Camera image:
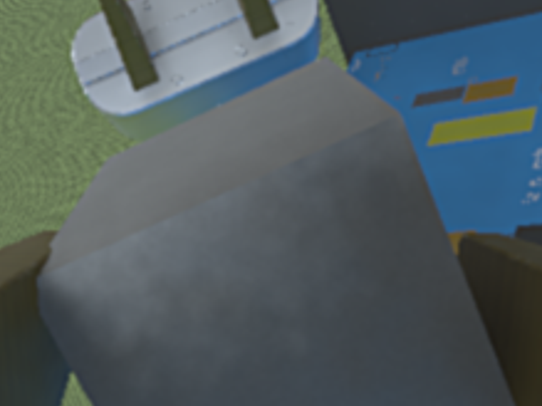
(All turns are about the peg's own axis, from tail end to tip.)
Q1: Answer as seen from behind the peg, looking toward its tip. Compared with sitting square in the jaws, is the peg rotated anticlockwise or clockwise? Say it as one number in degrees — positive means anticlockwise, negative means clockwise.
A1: 25.0
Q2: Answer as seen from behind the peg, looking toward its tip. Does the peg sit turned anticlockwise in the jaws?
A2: yes
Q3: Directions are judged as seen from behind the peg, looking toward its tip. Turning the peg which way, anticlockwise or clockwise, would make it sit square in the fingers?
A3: clockwise
